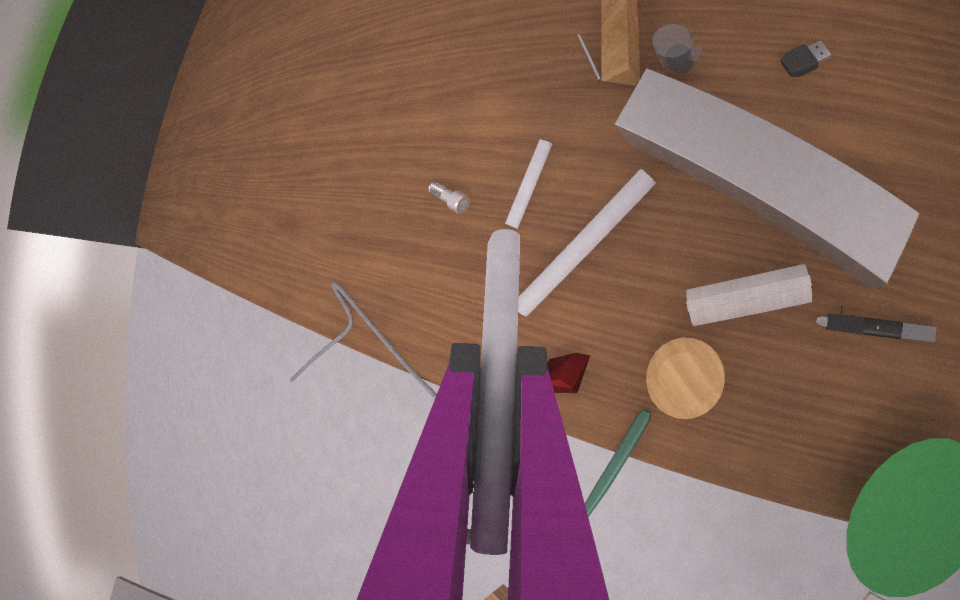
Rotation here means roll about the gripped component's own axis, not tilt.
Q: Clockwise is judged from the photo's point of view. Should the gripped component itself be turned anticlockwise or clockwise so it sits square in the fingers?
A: anticlockwise
